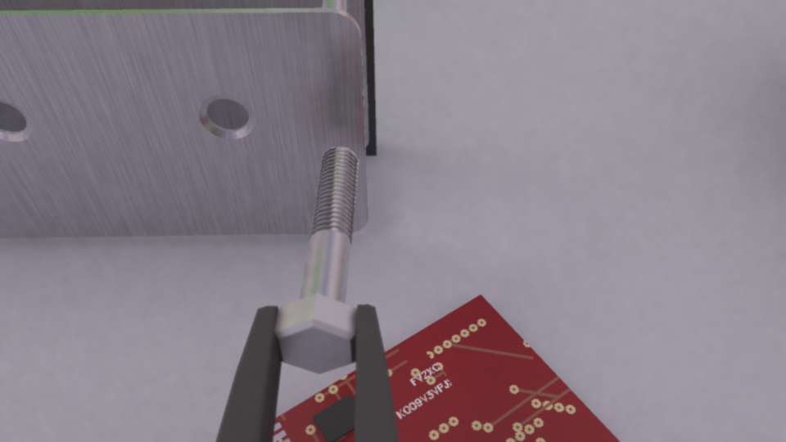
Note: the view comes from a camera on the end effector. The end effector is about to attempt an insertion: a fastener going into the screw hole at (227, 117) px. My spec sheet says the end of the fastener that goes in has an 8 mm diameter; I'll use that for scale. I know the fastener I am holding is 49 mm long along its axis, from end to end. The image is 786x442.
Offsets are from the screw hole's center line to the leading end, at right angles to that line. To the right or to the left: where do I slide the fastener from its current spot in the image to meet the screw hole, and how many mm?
To the left, 25 mm
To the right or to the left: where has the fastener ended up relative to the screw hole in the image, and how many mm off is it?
To the right, 25 mm
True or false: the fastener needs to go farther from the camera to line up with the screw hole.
False
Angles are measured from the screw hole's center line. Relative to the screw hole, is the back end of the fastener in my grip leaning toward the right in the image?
No
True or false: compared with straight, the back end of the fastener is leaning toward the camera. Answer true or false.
true
